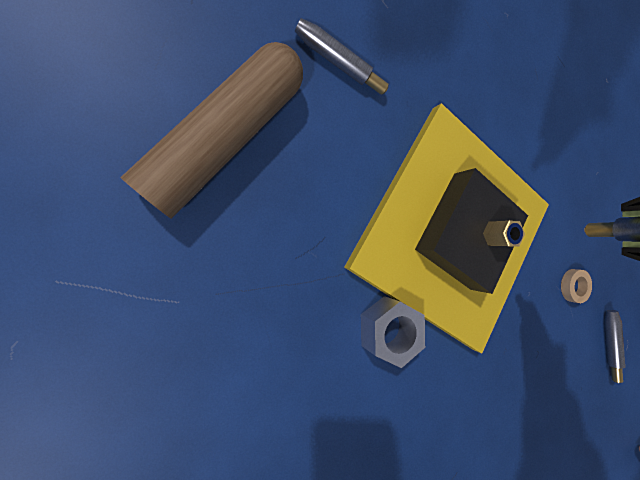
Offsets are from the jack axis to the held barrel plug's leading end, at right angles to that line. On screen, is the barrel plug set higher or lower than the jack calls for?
higher
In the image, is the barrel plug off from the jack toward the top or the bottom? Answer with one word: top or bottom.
top
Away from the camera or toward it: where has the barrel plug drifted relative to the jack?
Away from it
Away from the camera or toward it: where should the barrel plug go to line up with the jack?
Toward it
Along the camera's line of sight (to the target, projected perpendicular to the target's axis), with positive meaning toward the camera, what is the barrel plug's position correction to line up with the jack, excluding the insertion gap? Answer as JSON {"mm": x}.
{"mm": 13.8}
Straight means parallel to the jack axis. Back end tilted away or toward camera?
toward
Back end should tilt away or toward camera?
away
